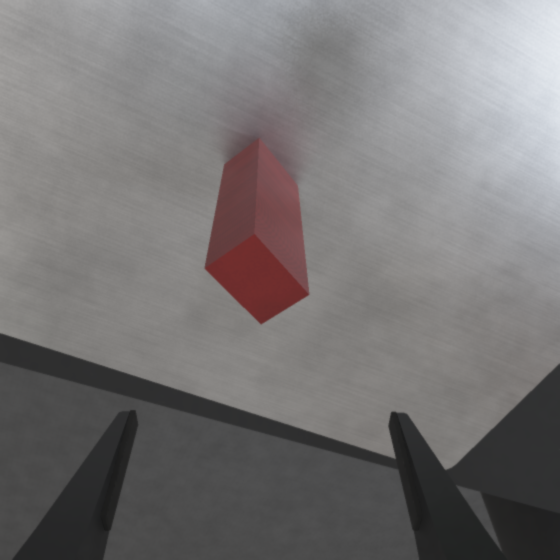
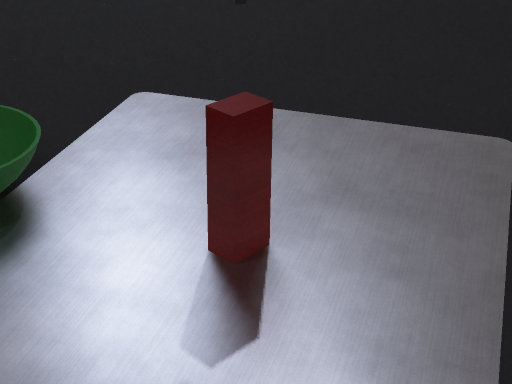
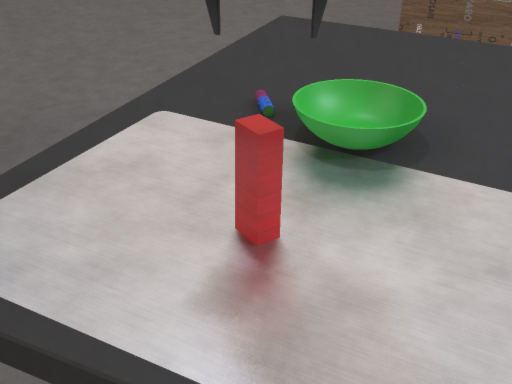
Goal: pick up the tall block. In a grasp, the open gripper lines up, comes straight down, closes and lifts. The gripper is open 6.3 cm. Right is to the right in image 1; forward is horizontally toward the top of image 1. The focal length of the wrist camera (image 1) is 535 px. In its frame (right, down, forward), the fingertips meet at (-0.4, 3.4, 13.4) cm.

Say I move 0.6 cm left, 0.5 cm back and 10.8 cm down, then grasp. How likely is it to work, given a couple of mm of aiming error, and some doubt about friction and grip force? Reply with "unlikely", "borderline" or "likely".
likely

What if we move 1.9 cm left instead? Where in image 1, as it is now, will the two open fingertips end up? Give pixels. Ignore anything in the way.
(62, 417) and (315, 419)

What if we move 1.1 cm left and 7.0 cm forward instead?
(14, 145) and (370, 152)

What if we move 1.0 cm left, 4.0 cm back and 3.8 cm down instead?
(148, 414) and (328, 415)

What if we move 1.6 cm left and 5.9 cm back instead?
(114, 549) and (317, 548)
